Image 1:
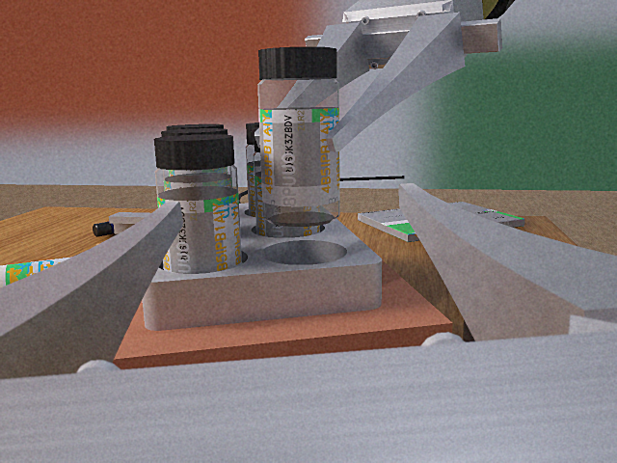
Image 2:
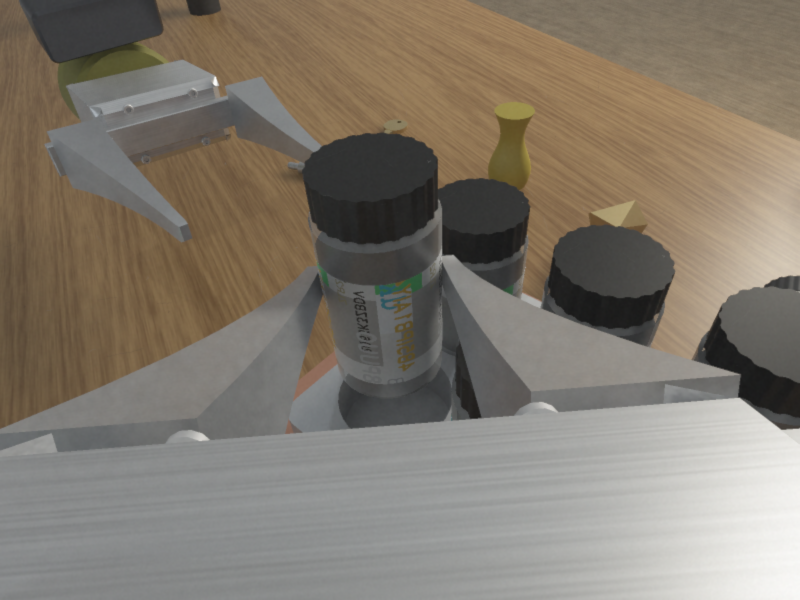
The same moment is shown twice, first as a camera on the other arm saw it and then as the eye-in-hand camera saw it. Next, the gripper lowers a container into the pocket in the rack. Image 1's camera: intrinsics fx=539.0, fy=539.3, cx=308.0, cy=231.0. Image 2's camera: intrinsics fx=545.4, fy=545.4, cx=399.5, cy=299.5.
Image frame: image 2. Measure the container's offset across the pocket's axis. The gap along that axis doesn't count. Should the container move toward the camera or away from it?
toward
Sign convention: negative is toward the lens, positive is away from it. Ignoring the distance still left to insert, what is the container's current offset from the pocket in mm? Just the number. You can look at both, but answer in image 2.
2
